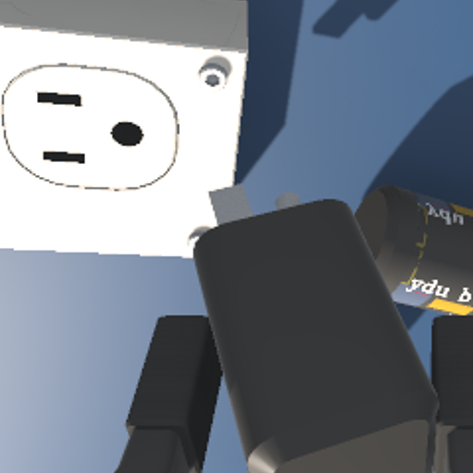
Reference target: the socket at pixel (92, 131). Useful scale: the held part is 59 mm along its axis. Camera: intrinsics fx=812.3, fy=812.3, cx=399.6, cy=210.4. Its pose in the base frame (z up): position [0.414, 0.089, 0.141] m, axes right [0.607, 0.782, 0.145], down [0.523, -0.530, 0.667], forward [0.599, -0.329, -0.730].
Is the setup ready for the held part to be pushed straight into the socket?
No. Tilt the held part's tail end 13 degrees left, pivoting on its leading end. Turn it 12 degrees clockwise, as seen from its tail end. Move the held part 30.1 mm left and 9.5 mm towards the camera. Then slide it straight in.
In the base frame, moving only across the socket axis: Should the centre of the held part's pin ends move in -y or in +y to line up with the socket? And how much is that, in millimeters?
-y, 11.2 mm
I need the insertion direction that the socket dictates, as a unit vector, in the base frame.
[0.00, 0.00, -1.00]
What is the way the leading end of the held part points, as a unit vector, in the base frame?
[-0.18, -0.13, -0.98]
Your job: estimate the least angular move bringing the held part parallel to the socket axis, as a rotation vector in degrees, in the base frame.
[7, -10, 0]
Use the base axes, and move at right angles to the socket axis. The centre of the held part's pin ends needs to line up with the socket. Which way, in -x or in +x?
-x
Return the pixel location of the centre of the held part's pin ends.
[256, 206]
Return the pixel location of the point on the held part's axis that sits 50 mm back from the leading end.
[335, 430]
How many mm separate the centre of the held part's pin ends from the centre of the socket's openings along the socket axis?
5.7 mm
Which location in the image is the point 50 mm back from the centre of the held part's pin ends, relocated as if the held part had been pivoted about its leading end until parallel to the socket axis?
[262, 435]
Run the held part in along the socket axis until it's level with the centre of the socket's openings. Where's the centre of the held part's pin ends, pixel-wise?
[256, 187]
